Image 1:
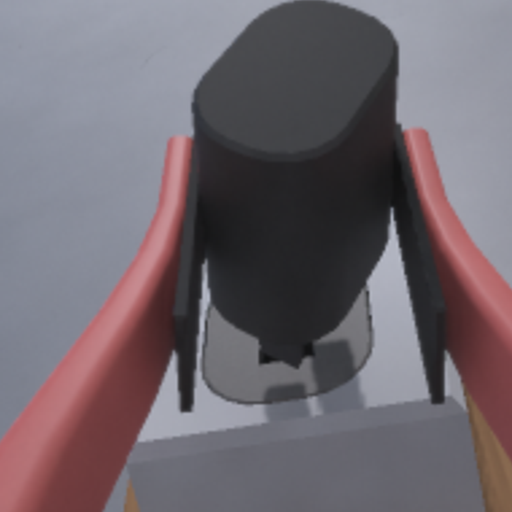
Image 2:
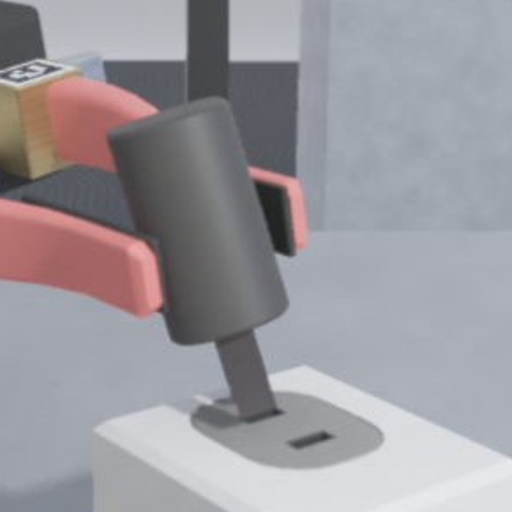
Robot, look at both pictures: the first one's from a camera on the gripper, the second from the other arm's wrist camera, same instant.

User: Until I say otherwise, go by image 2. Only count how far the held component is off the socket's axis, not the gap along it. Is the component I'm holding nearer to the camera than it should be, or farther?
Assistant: It's farther than it should be.
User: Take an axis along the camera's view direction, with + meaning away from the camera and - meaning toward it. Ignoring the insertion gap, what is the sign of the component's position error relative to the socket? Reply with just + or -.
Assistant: +
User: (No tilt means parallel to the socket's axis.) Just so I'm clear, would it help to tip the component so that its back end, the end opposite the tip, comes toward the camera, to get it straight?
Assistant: Yes
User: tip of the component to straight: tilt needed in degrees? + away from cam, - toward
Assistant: +7°
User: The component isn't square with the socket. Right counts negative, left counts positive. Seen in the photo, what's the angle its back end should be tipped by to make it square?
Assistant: -18°
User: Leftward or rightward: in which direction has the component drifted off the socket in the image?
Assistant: Leftward
